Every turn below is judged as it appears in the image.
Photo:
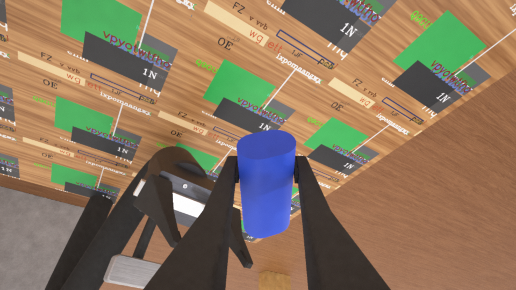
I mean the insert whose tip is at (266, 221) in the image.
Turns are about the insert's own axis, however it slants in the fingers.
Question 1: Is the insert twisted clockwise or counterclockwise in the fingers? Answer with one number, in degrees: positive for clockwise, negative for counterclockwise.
-20
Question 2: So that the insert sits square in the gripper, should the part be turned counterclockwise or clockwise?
clockwise
